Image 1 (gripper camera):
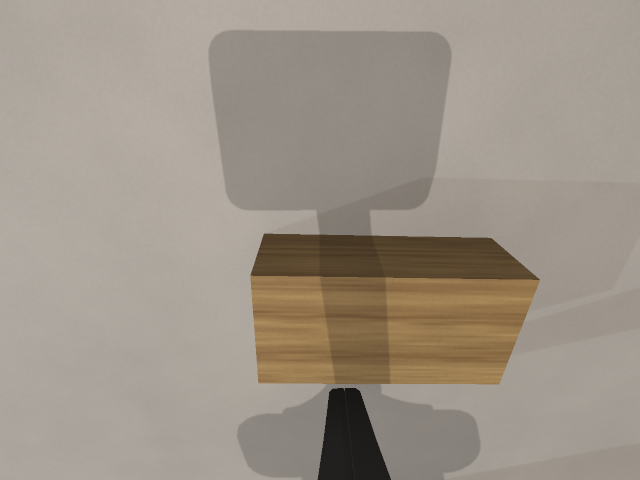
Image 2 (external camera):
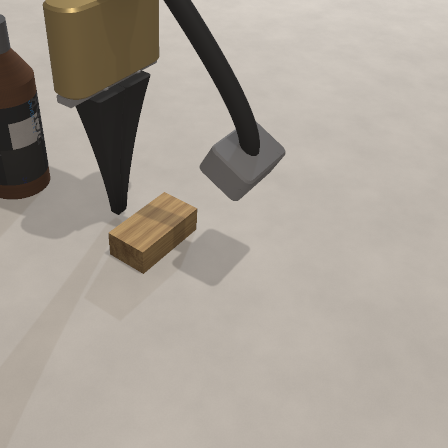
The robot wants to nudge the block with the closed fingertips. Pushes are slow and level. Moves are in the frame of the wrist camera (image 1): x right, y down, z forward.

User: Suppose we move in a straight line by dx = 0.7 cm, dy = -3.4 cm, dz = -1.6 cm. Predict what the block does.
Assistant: It slides along with almost no turn.

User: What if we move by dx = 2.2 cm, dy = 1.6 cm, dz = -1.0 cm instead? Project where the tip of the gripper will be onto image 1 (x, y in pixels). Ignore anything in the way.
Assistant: (413, 456)

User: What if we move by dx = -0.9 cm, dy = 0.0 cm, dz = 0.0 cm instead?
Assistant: (318, 394)

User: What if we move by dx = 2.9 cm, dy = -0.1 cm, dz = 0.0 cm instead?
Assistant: (422, 392)
